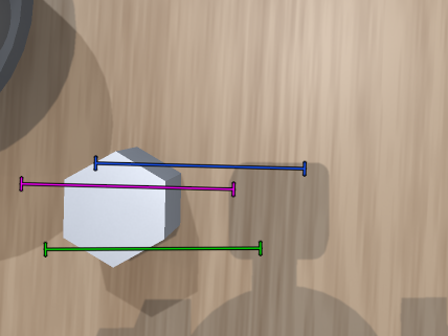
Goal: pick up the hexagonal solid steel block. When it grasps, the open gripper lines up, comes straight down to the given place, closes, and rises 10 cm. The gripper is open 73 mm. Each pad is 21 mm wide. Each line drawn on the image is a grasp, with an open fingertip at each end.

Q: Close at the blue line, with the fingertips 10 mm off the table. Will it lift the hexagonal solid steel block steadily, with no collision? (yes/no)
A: no
